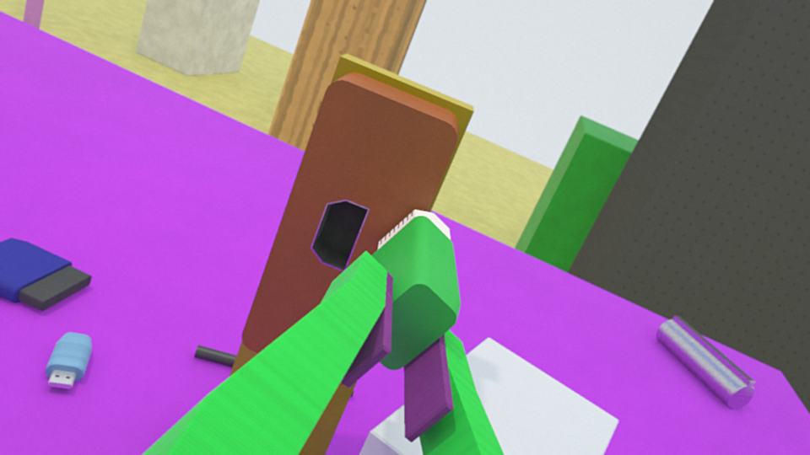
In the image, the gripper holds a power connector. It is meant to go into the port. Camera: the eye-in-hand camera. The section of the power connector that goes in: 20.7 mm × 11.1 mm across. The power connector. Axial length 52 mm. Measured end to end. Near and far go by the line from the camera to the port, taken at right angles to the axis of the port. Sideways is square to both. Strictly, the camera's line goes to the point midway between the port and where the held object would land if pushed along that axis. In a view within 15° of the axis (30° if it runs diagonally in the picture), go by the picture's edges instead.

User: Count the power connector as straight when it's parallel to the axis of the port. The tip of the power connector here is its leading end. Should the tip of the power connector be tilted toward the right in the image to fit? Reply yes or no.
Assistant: yes

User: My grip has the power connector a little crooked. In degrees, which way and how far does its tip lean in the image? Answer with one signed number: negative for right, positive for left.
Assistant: 4°

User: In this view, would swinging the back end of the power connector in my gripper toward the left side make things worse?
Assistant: No

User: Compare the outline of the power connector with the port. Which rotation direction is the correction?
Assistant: Counterclockwise

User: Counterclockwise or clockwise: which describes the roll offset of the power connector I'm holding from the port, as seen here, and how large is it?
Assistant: Clockwise, 25°.

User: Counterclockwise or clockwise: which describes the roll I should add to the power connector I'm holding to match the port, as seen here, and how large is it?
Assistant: Counterclockwise, 25°.

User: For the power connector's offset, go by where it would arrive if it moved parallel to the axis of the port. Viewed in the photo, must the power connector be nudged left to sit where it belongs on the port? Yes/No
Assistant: Yes

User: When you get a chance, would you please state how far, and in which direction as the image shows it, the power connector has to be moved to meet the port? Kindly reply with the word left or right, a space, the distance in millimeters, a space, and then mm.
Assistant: left 20 mm
